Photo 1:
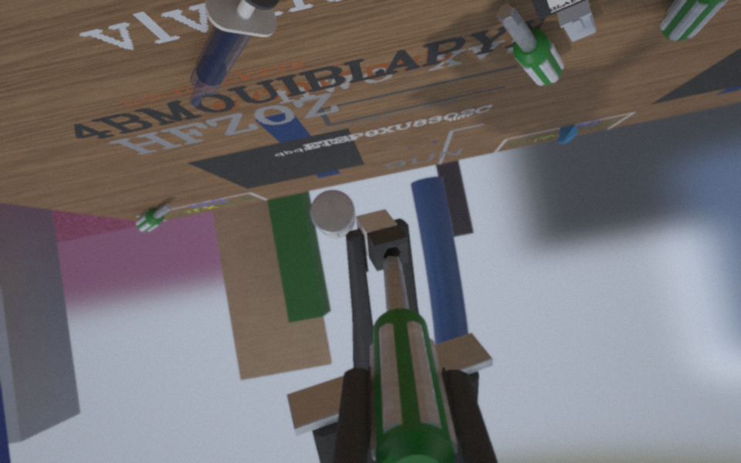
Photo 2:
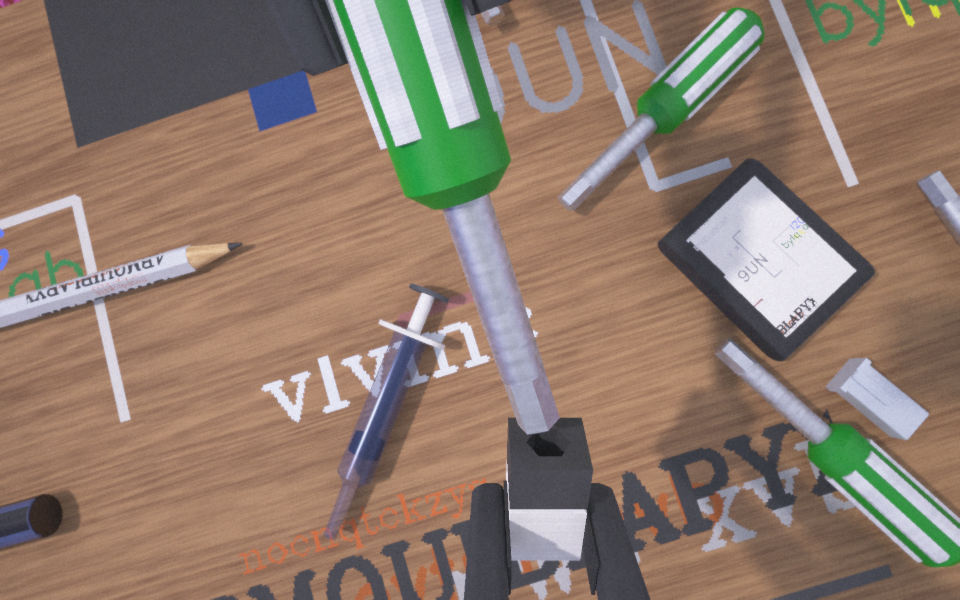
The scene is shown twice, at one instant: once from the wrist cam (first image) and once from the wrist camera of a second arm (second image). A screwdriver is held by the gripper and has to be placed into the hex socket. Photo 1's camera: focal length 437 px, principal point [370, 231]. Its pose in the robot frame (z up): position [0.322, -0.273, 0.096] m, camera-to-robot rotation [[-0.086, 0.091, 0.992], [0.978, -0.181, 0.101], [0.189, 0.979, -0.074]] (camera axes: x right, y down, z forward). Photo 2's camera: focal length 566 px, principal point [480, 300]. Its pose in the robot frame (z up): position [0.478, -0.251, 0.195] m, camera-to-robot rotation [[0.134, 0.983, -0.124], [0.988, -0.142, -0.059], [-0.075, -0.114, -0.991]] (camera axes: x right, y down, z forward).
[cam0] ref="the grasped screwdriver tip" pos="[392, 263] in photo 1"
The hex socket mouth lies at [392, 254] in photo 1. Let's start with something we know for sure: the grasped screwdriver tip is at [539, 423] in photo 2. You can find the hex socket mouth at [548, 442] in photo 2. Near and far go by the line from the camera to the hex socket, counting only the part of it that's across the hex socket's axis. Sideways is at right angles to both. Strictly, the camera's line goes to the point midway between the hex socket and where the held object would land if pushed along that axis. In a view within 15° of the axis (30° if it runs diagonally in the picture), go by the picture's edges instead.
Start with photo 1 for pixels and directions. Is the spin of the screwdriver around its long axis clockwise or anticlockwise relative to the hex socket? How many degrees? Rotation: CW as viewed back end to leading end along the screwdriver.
8 degrees clockwise
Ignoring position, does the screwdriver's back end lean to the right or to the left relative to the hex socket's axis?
Left
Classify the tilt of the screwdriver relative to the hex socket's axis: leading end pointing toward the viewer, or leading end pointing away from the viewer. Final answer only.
Away
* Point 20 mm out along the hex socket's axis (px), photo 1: [413, 284]
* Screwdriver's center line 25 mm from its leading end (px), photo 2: [495, 290]
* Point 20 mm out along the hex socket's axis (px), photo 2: [556, 348]
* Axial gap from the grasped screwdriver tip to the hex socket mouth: 4.7 mm
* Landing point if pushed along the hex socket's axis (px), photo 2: [538, 443]
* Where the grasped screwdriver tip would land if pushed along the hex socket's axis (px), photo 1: [387, 256]
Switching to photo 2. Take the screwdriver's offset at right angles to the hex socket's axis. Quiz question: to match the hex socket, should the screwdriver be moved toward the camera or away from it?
Away from it
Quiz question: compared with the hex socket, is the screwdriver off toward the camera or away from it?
Toward it
